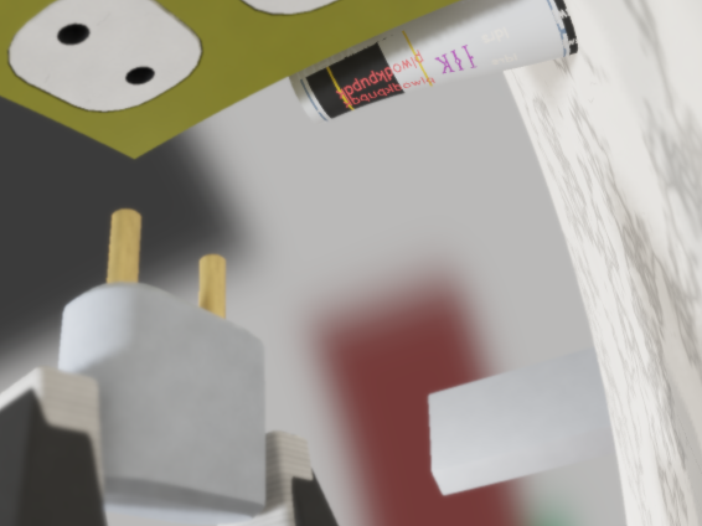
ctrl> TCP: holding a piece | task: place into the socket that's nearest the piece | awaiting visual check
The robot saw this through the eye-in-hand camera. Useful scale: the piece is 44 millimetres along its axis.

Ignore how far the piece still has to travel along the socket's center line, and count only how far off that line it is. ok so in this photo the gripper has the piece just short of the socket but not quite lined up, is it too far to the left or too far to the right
too far to the right

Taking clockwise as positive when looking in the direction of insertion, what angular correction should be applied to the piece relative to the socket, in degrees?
11°

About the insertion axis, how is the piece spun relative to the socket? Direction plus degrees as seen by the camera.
CCW 11°

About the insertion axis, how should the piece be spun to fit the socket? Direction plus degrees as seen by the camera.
CW 11°

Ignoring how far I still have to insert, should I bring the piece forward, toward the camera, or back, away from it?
I should bring it forward.

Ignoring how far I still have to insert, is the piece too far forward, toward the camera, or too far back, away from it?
It's too far back.

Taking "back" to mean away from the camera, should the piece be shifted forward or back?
forward

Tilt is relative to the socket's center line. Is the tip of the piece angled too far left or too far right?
Too far right

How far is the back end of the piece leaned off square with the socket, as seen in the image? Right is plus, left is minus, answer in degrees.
-13°

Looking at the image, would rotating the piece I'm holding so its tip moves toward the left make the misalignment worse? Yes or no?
No

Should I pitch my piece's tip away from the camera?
No.

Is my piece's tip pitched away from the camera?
Yes.

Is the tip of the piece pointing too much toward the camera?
No
